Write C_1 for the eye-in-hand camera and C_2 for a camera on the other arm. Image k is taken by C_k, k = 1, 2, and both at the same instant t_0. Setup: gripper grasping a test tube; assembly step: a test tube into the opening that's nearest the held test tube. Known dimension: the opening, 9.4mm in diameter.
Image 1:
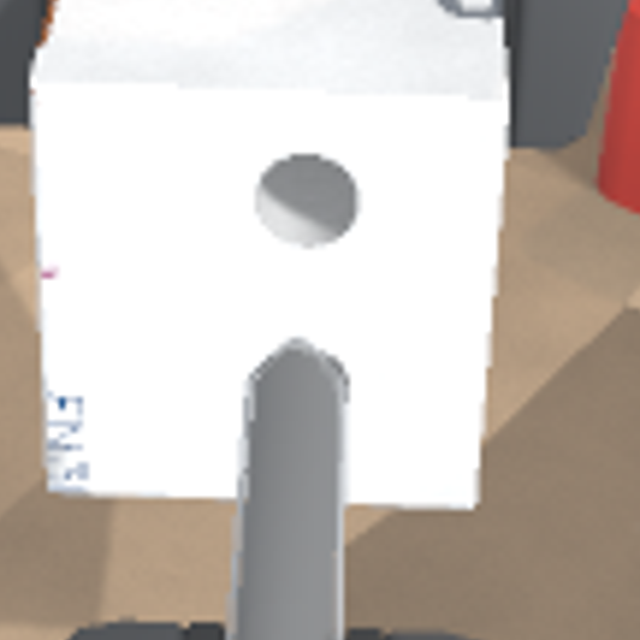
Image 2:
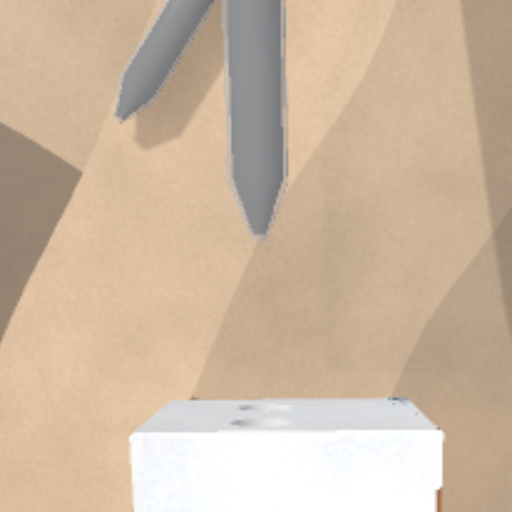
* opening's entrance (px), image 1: (306, 201)
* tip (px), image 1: (297, 346)
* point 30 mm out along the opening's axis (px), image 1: (297, 378)
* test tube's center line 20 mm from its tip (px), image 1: (291, 484)
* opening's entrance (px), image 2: (262, 422)
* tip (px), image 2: (259, 240)
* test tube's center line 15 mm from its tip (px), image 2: (256, 121)
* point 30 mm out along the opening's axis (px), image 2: (257, 198)
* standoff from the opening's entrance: 25 mm
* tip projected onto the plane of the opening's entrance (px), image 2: (263, 422)
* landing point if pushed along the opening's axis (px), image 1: (305, 204)
